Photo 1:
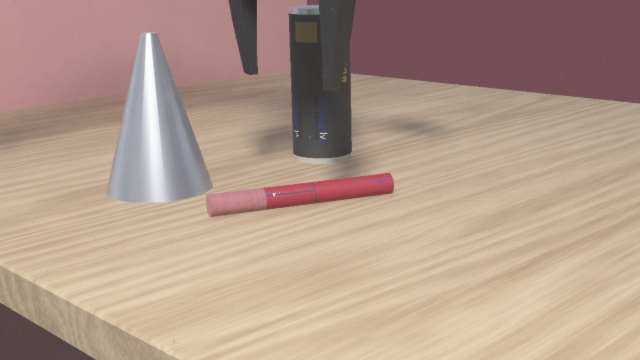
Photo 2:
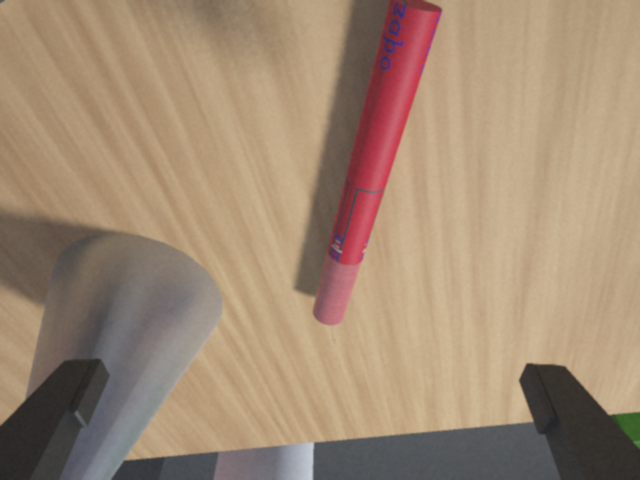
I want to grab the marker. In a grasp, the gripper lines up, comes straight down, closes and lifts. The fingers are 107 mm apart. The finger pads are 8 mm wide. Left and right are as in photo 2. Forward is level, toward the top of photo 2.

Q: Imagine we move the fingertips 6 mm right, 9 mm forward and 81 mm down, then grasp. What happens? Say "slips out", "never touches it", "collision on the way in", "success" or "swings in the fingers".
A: success

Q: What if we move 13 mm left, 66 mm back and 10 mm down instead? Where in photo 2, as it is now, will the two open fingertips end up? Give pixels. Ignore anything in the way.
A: (135, 448) and (424, 452)

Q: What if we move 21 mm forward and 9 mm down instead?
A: (95, 285) and (533, 288)
